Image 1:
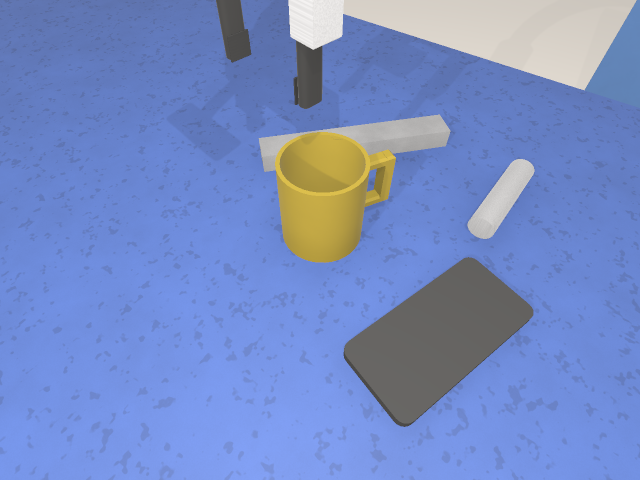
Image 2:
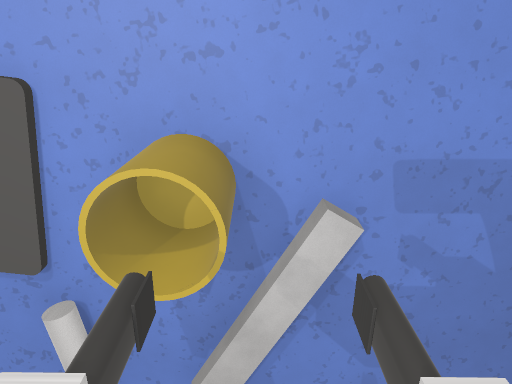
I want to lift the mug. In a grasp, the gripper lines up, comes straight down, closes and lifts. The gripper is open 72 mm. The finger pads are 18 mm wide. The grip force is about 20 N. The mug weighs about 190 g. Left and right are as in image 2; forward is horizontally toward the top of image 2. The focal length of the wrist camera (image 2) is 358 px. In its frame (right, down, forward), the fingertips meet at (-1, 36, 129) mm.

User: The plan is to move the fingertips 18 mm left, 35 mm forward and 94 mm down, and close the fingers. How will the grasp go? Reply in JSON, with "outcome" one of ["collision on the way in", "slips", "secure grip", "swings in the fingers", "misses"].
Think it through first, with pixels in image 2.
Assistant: Open fingertips: (161, 141) and (287, 142)
Their height above the table: 37 mm
Way in: a finger hits the mug at (138, 176).
Answer: {"outcome": "collision on the way in"}
